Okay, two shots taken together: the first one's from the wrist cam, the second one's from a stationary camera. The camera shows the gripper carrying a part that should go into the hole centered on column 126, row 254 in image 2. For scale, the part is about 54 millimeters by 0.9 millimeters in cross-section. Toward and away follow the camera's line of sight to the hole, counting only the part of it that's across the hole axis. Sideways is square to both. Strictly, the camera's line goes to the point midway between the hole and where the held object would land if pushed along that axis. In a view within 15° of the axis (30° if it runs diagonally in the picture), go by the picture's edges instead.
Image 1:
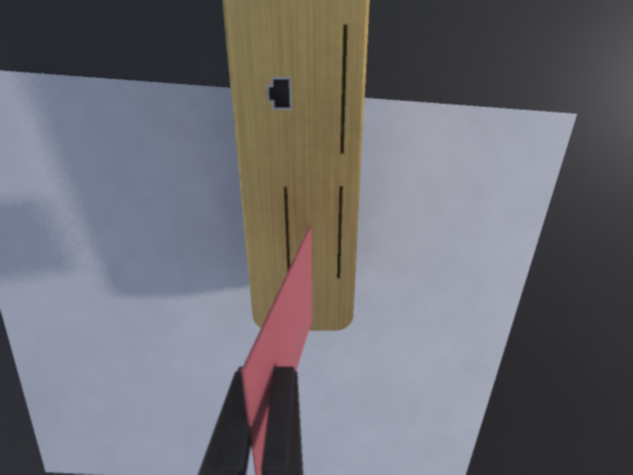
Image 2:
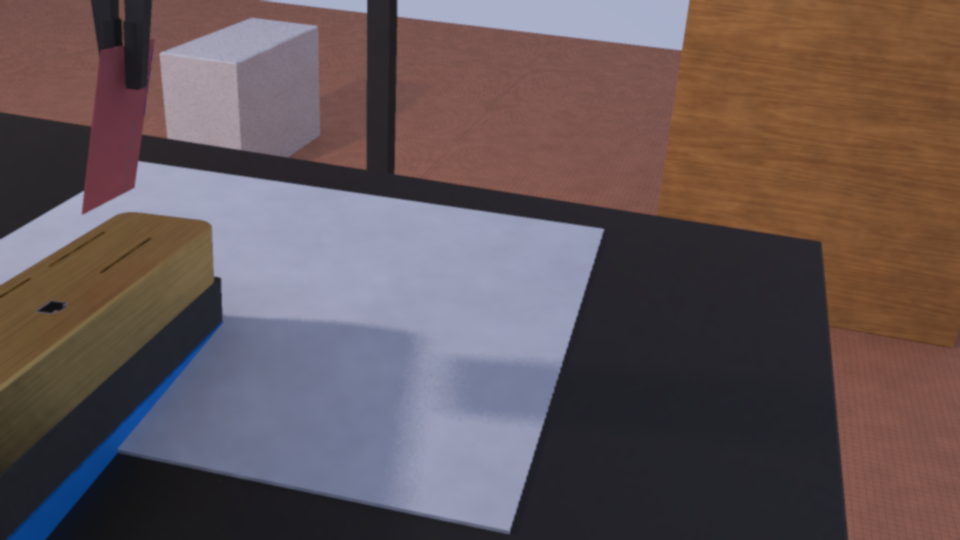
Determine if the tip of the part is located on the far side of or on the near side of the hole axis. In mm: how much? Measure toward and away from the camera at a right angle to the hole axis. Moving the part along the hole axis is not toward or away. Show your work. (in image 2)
Image 2: leading end at [109, 200], hole at [126, 254]
Image 1: leading end at [310, 275], hole at [287, 235]
Let g be the gap along the axis, d the offset away from image 2's camera, and s the offset to the right in image 2
s ≈ -6.7 mm
In image 2 it looks 29.6 mm out along the axis: 0.93 g + 0.36 d = 29.6
In image 1 it looks 14.4 mm across the axis (right is positive): 0.64 d - 0.77 s = 14.4
Solving: g = 26.2 mm, d = 14.4 mm
Answer: Far side, 14.4 mm
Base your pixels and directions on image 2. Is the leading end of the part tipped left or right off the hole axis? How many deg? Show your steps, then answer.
Leading end at [109, 200]
50 mm back along its center line: [120, 112]
If it were straight, that would be at [101, 109]
The difference has a component of 18.2 px right
At about 2.05 px/mm, that's 18.2 / 2.05 = 8.9 mm
Its tail end leans asin(8.9 / 50) = 10° that way, so its leading end points left
Answer: Left, 10°
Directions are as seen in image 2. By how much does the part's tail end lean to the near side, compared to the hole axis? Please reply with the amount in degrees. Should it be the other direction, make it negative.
4
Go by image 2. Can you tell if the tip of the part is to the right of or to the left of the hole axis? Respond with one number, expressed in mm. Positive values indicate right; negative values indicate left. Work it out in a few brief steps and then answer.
Leading end at [109, 200], hole at [126, 254]
Gap along the axis ≈ 26.2 mm
Pushed straight in, it lands at [112, 246]
Its miss has a component of 13.2 px left
Scale that way ≈ 1.96 px/mm
Offset = 13.2 / 1.96 = 6.7 mm
Answer: -6.7
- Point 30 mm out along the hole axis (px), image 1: [282, 263]
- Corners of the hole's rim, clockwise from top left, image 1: [283, 187], [287, 187], [290, 278], [287, 278]
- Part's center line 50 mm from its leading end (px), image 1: [283, 349]
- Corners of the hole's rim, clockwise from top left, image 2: [98, 272], [149, 237], [152, 238], [102, 273]
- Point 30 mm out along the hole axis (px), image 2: [122, 201]
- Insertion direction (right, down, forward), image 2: [-0.07, 0.92, 0.37]
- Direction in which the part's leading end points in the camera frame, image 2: [-0.26, 0.90, 0.36]
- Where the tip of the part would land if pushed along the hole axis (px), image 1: [311, 250]
